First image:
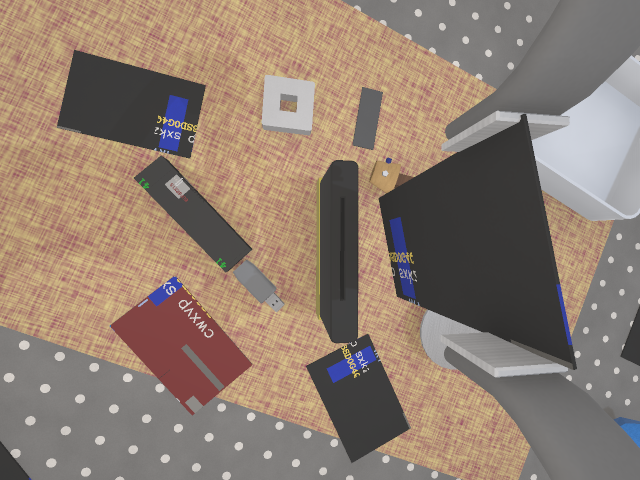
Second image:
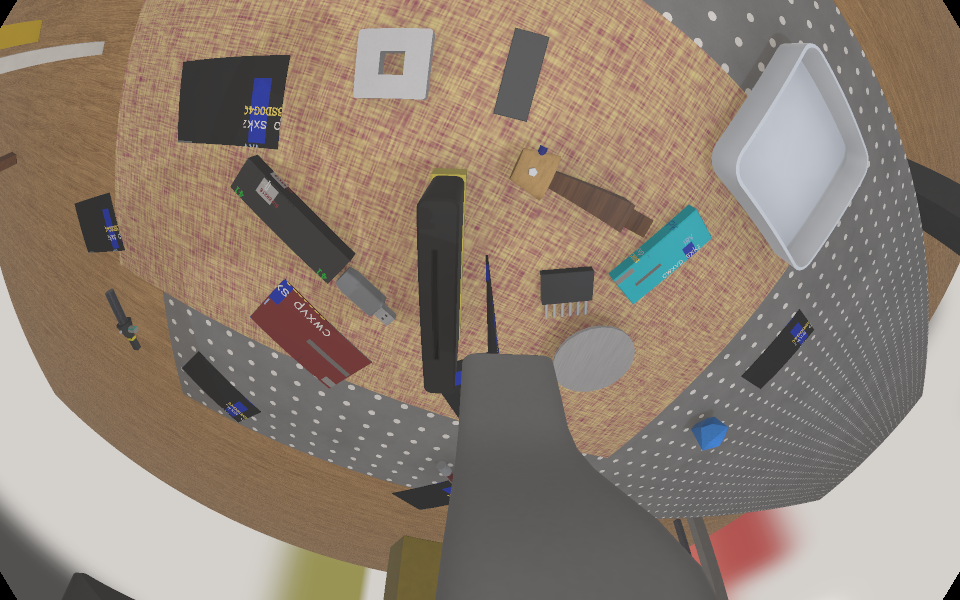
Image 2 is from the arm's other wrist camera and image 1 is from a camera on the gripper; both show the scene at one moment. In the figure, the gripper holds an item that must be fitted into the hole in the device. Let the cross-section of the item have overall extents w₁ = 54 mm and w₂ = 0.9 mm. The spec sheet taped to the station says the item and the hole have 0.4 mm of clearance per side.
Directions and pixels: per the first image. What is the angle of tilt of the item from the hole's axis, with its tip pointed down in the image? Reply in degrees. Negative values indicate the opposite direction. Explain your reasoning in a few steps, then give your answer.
Tip at (388, 247)
50 mm back along its center line: (444, 244)
If it were straight, that would be at (445, 251)
The difference has a component of 6.7 px up in the image
At about 2.88 px/mm, that's 6.7 / 2.88 = 2.3 mm
Its tail end leans asin(2.3 / 50) = 3° that way, so its tip points down in the image
Answer: 3

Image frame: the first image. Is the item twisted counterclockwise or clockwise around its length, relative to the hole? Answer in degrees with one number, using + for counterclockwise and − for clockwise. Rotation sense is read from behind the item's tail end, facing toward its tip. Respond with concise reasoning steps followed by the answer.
Across its tip, its midline runs from (379, 200) to (396, 293)
Matched to the hole, that would run from (387, 199) to (388, 294)
So it's rolled about 10° counterclockwise
Answer: 10

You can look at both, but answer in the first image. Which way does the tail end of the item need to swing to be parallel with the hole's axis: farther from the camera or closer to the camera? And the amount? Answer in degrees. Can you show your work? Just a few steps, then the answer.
If it were straight, the item would be seen about 23° from end-on
It's seen about 22° from end-on
Its tail end leans 23 - 22 = 1° closer to the camera, so its tip points farther from the camera
Answer: 1° farther

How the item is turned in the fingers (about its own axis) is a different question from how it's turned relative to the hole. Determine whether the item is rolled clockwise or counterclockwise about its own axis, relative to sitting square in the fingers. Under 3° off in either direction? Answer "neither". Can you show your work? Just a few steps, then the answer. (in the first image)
Across its tip, its midline runs from (379, 200) to (396, 293)
Square in the fingers, that would run from (387, 199) to (388, 294)
So it's rolled about 10° counterclockwise
Answer: counterclockwise

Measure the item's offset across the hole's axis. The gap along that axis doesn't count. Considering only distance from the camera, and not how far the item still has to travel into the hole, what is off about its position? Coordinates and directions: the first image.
It is too far from the camera

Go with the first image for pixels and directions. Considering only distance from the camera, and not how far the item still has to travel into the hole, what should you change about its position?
Move it closer to the camera
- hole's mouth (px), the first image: (342, 248)
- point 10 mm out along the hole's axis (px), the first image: (347, 249)
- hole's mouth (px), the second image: (435, 311)
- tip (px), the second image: (494, 316)
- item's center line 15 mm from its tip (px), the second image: (495, 337)
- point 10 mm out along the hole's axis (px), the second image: (432, 325)
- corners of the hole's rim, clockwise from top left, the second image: (432, 252), (436, 252), (438, 359), (434, 359)
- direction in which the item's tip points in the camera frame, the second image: [0.01, -0.49, 0.87]
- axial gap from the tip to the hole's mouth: 2.7 mm
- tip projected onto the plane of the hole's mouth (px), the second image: (493, 312)
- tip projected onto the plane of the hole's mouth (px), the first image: (386, 246)

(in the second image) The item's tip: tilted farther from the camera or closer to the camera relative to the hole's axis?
farther
